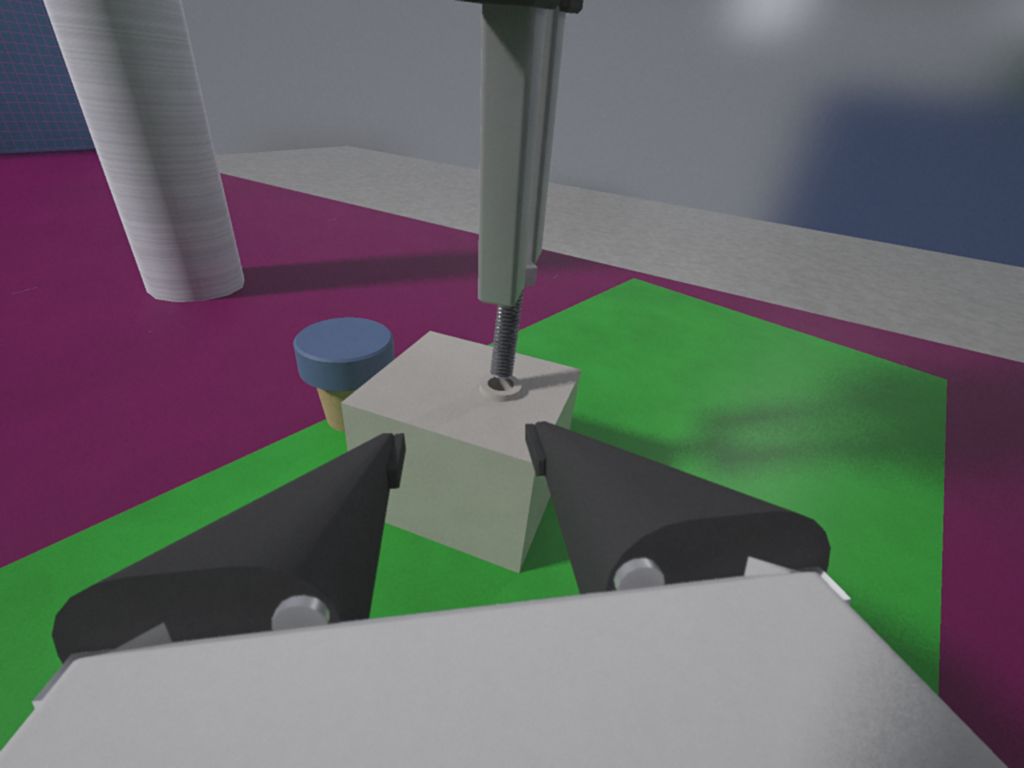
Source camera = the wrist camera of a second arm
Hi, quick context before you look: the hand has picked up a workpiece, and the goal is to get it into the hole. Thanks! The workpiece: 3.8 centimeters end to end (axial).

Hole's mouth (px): [500, 383]
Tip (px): [501, 374]
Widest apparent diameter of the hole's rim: 27 px
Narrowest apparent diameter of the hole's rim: 15 px
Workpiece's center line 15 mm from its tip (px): [506, 332]
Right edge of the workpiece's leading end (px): [512, 375]
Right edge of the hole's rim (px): [514, 384]
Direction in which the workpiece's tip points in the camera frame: [-0.12, 0.89, 0.44]
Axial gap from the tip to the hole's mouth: 3.0 mm
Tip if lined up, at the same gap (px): [501, 376]
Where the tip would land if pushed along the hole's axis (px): [500, 381]

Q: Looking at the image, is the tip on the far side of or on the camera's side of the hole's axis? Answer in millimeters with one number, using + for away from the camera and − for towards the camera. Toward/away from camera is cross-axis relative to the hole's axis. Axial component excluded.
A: 1.3

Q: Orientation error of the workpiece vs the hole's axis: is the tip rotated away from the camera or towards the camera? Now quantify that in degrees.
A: 7° towards

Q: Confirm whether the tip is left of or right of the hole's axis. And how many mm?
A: 0.1 mm left

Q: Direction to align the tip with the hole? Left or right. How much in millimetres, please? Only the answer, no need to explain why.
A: 0.1 mm right
